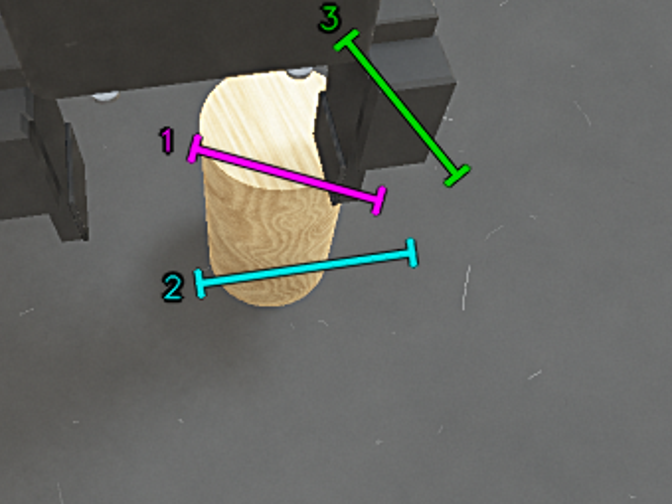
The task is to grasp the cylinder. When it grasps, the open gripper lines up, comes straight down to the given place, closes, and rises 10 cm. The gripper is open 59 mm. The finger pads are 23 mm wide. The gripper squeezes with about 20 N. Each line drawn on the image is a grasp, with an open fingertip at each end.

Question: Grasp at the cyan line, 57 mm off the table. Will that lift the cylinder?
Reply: No
